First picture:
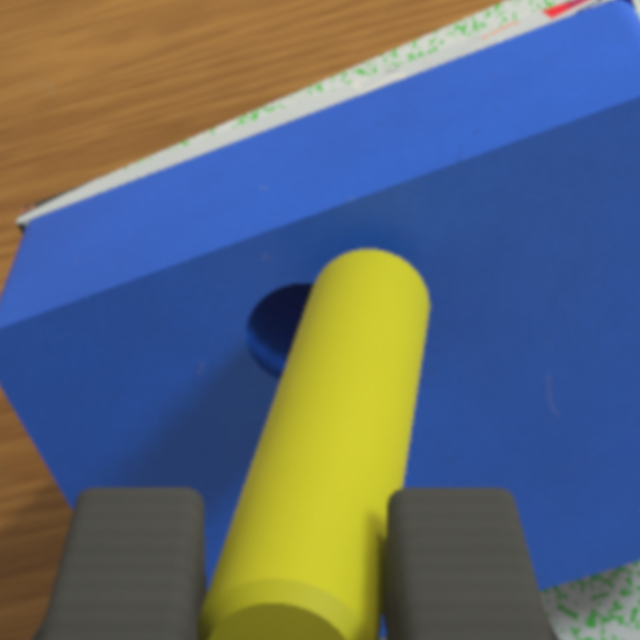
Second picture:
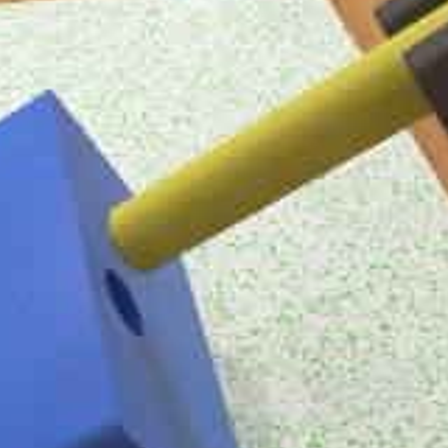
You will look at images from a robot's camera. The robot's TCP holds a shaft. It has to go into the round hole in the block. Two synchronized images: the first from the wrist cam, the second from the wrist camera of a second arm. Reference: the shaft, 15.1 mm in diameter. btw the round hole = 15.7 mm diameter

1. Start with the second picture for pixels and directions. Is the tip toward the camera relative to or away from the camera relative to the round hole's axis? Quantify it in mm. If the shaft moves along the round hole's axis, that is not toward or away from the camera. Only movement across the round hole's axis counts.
Away, 5 mm
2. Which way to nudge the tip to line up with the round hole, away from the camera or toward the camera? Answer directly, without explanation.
Toward
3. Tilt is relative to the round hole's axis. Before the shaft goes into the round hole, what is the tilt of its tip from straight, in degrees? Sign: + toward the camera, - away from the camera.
-9°
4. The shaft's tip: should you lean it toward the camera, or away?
toward
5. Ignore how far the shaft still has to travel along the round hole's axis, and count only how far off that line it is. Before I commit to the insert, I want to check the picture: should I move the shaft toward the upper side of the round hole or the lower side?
Move it toward the lower side in the picture.
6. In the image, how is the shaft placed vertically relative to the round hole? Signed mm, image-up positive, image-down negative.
+10 mm
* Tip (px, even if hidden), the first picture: x=370, y=301
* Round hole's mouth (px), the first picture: x=303, y=334
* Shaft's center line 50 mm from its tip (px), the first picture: x=322, y=496
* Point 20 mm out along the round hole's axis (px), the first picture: x=304, y=414
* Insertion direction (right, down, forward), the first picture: [0.00, -0.52, 0.85]
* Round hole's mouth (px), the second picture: x=124, y=302
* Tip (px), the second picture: x=126, y=244
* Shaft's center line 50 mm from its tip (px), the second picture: x=346, y=114
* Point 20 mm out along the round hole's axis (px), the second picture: x=211, y=257
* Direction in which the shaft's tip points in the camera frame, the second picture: [-0.77, 0.37, 0.52]
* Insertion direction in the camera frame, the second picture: [-0.84, 0.40, 0.37]
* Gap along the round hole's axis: 5 mm
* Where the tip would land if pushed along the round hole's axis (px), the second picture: x=106, y=255
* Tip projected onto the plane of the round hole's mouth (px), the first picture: x=369, y=284
